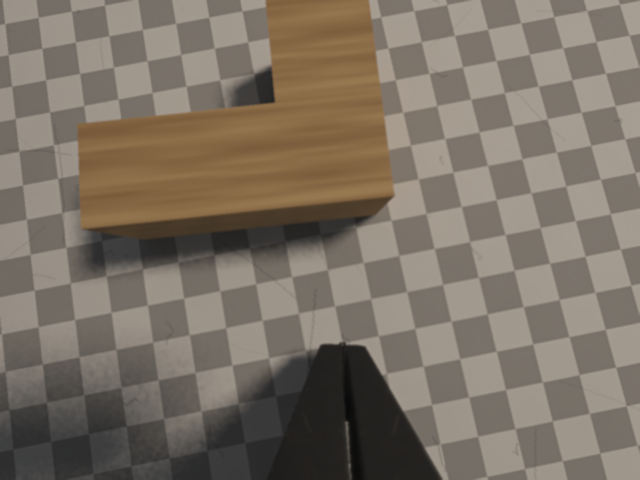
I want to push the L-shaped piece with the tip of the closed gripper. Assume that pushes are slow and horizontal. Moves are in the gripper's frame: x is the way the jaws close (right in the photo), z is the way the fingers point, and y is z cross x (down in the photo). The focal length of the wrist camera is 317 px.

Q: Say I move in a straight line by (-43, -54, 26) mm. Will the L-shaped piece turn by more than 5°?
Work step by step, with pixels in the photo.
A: The push goes from (341, 353) to (207, 148).
In the photo, it goes mostly up.
The center of mass is at (268, 146).
The push's line passes left of the center of mass.
Pushing up, left of the center of mass, turns it clockwise.
Answer: Yes
